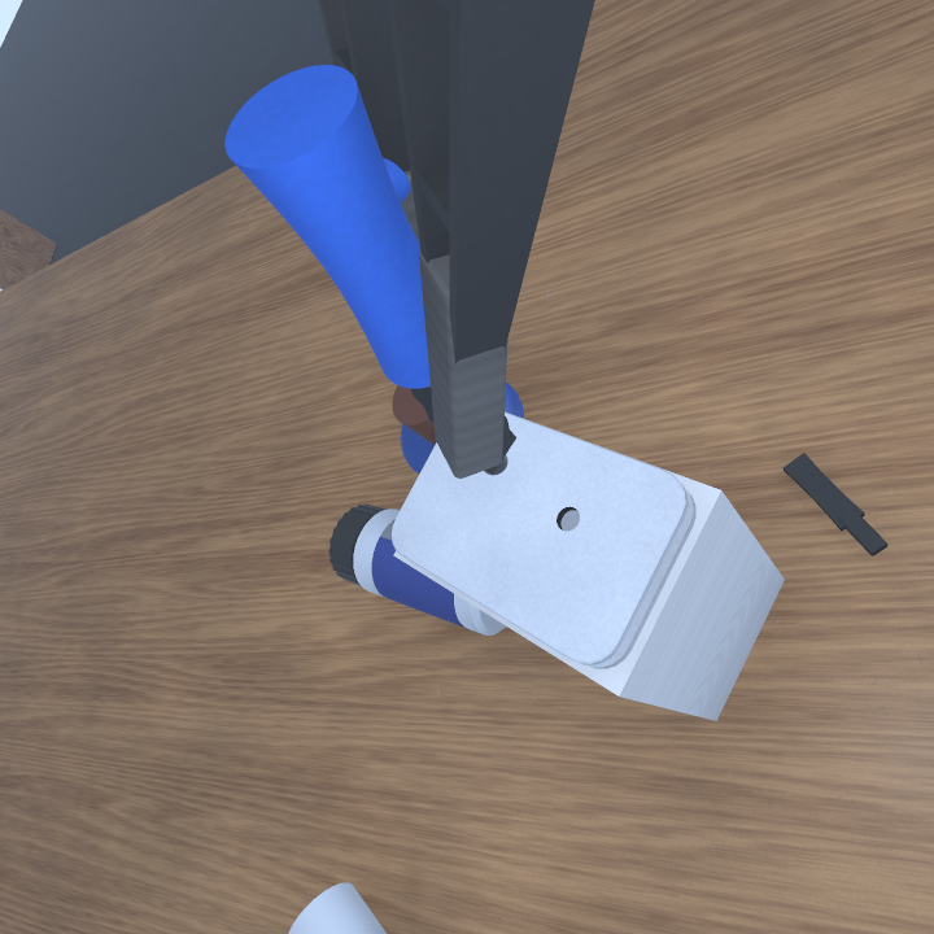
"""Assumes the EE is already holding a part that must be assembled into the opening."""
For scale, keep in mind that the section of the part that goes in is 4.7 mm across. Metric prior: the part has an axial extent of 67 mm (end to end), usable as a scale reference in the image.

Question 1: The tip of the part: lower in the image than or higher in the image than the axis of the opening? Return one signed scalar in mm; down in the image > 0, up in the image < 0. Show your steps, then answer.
Tip at [495, 463], opening at [568, 518]
Gap along the axis ≈ 29.7 mm
Pushed straight in, it lands at [565, 514]
Its miss has a component of 4.5 px up in the image
Scale that way ≈ 4.61 px/mm
Offset = 4.5 / 4.61 = 1.0 mm
=> -1.0
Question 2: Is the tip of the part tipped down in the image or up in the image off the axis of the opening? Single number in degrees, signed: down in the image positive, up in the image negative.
+3
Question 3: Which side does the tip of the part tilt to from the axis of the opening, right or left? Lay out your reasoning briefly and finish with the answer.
Tip at [495, 463]
50 mm back along its center line: [373, 256]
If it were straight, that would be at [279, 307]
The difference has a component of 89.7 px right
At about 7.45 px/mm, that's 89.7 / 7.45 = 12.0 mm
Its rear end leans asin(12.0 / 50) = 14° that way, so its tip points left
=> left
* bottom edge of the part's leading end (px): [495, 475]
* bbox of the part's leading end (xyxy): [481, 451, 508, 475]
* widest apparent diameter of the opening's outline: 25 px
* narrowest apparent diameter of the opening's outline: 22 px
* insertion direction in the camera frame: [0.52, 0.35, 0.78]
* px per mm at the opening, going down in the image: 4.6
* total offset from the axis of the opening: 1.1 mm
